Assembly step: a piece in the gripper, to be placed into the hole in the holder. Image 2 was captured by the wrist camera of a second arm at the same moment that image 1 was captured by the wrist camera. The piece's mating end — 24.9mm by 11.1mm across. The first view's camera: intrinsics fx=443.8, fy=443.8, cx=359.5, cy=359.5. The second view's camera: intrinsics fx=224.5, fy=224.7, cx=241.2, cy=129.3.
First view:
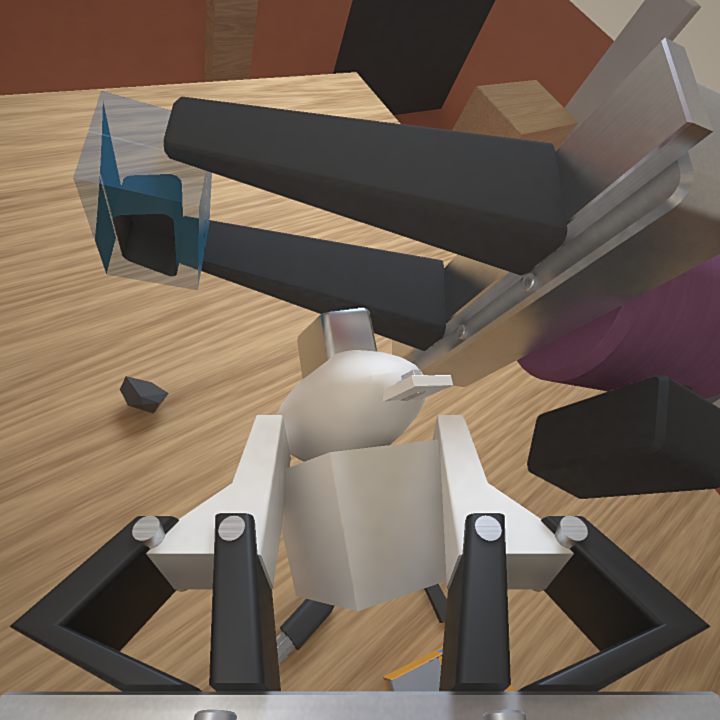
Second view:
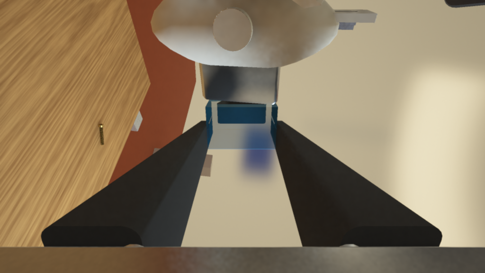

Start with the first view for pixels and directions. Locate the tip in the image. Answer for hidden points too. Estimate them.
(327, 326)
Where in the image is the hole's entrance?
(147, 244)
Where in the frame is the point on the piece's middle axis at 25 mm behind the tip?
(343, 423)
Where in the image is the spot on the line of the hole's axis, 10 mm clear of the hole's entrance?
(138, 281)
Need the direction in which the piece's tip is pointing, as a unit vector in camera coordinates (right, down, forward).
[-0.17, -0.94, 0.28]
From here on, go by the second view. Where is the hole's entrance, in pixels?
(241, 101)
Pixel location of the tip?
(241, 95)
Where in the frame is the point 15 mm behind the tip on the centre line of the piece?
(241, 50)
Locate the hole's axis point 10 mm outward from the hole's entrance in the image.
(241, 83)
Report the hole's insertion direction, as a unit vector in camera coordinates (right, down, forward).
[0.00, 0.93, 0.37]
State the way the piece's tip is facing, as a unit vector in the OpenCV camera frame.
[0.01, 0.83, 0.55]
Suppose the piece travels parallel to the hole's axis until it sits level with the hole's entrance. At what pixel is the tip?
(241, 132)
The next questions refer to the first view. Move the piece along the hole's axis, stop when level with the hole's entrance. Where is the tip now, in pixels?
(329, 280)
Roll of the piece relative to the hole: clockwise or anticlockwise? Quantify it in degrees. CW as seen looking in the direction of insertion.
11° clockwise
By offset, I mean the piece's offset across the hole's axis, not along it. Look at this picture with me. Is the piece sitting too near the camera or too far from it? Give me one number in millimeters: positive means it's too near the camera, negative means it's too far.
-1.2 mm
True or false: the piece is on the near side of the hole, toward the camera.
False
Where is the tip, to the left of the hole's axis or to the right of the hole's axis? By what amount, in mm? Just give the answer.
44.7 mm right
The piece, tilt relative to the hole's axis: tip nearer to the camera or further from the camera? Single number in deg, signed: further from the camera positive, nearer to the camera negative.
-1
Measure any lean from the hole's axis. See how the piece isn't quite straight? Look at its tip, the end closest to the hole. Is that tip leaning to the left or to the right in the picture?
Left
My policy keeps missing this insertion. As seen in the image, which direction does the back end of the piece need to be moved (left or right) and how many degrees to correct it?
Left, 12 degrees
